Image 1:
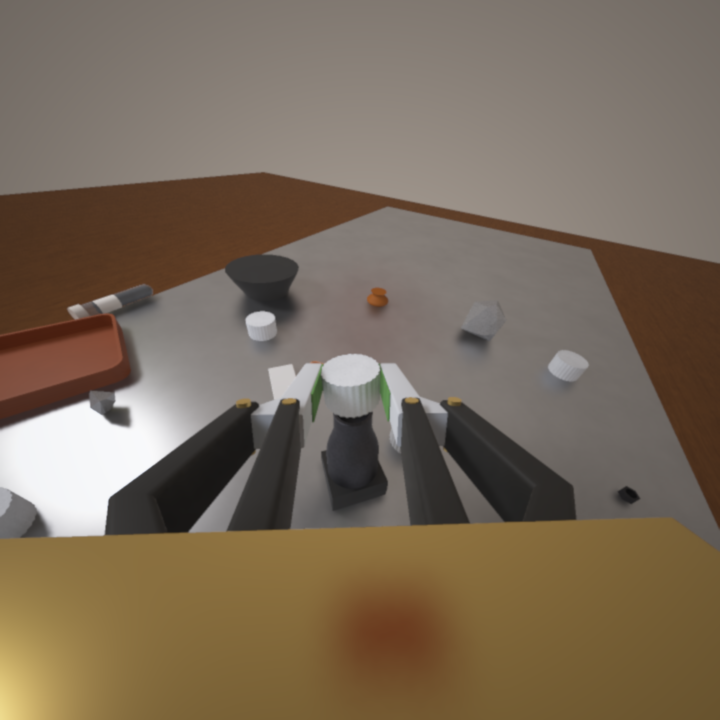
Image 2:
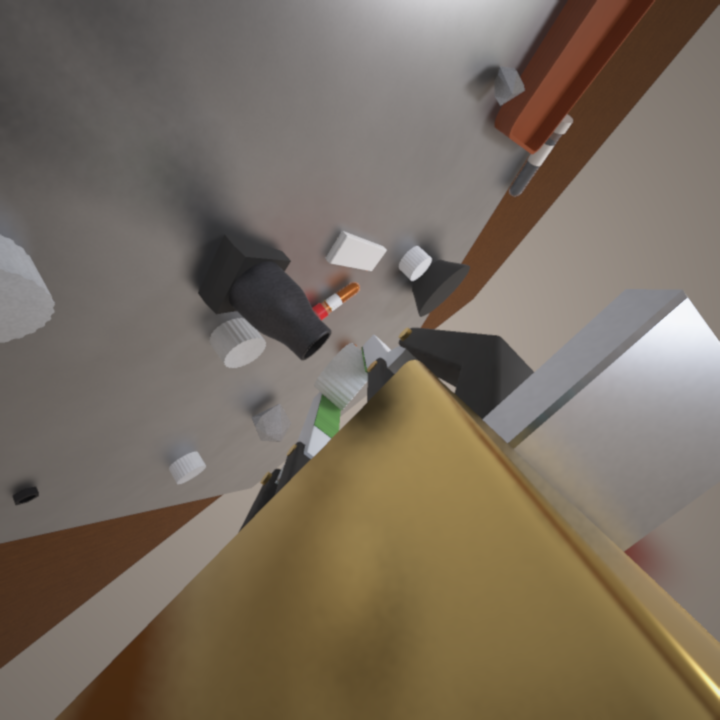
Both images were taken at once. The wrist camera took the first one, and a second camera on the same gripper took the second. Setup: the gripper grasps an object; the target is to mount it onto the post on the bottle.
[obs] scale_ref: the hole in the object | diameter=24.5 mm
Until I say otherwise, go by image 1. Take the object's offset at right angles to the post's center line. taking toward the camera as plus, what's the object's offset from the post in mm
+5.2 mm
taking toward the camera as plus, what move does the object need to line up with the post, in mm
-5.2 mm
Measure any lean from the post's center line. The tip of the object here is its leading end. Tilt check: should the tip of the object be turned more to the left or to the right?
left
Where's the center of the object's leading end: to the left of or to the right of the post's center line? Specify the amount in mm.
Left, 0.3 mm
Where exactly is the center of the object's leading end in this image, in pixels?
(352, 398)
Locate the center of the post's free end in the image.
(353, 411)
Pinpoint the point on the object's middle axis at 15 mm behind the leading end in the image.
(350, 375)
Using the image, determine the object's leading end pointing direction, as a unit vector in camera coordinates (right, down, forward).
[0.04, 0.86, 0.51]
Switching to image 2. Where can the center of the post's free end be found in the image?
(317, 345)
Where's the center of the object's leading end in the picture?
(333, 364)
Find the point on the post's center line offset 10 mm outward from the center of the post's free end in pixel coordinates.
(330, 358)
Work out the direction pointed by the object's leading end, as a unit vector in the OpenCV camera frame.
[-0.76, -0.64, 0.07]
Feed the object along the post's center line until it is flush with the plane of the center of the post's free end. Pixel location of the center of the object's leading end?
(314, 345)
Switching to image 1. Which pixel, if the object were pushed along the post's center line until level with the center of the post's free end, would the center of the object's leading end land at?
(352, 417)
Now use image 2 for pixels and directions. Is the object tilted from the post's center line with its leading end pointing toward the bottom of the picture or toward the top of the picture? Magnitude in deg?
Down, 4°
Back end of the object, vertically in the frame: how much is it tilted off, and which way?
4°, up
